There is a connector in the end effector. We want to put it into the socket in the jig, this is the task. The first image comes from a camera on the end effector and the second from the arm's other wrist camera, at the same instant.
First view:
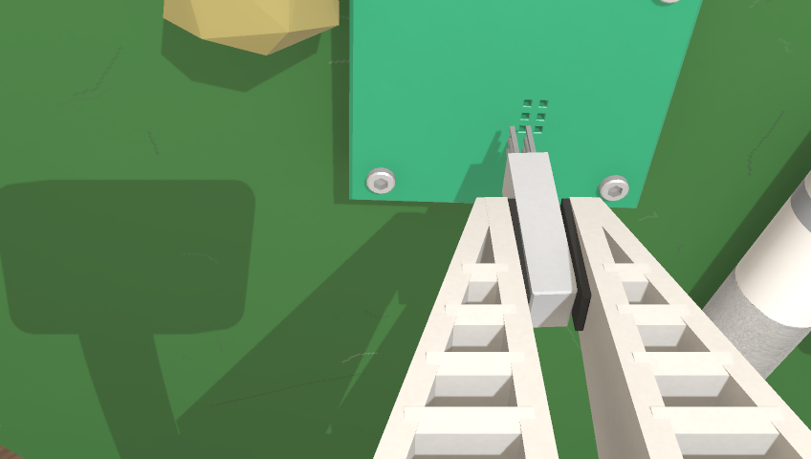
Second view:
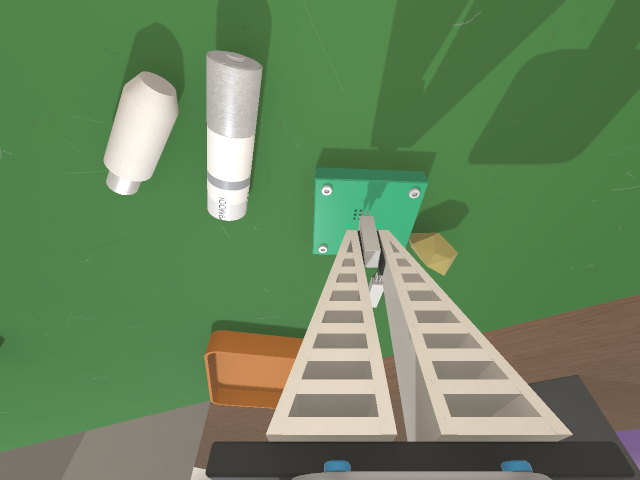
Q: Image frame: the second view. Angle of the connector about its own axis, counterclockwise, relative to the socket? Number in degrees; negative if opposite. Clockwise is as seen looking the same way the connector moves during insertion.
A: 2

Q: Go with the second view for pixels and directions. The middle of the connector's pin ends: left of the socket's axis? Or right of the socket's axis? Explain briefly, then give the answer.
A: Leading end at (364, 216), socket at (357, 214)
Gap along the axis ≈ 3.4 mm
Pushed straight in, it lands at (363, 211)
Its miss has a component of 6.1 px right
Scale that way ≈ 2.06 px/mm
Offset = 6.1 / 2.06 = 3.0 mm
Answer: right

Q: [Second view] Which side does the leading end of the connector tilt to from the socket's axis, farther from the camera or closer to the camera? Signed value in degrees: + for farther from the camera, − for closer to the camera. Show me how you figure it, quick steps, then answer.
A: If it were straight, the connector would be seen about 39° from end-on
It's seen about 31° from end-on
Its back end leans 39 - 31 = 8° closer to the camera, so its leading end points farther from the camera
Answer: 8

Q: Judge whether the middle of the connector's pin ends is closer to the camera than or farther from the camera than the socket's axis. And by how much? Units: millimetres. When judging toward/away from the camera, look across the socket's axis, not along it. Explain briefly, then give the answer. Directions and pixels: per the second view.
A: The second view: leading end at (364, 216), socket at (357, 214)
The first view: leading end at (518, 139), socket at (533, 116)
Let g be the gap along the axis, d the offset away from the second view's camera, and s the offset to the right in the second view
s ≈ 3.0 mm
In the second view it looks 1.1 mm out along the axis: 0.62 g + 0.78 d - 0.01 s = 1.1
In the first view it looks 2.9 mm out along the axis: 0.6 g - 0.8 d - 0.03 s = 2.9
Solving: g = 3.4 mm, d = -1.2 mm
Answer: closer, 1.2 mm

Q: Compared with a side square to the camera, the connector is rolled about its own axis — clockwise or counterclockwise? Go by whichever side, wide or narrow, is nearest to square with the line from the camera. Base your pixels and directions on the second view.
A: clockwise

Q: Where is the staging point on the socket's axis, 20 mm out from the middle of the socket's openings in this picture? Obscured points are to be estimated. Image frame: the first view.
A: (549, 198)

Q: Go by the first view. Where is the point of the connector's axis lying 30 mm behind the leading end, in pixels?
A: (547, 293)

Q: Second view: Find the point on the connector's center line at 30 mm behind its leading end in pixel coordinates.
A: (370, 254)

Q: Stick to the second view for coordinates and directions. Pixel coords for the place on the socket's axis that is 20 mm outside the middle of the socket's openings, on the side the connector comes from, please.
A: (362, 242)

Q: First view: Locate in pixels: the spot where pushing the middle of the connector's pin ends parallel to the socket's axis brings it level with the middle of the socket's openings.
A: (515, 126)
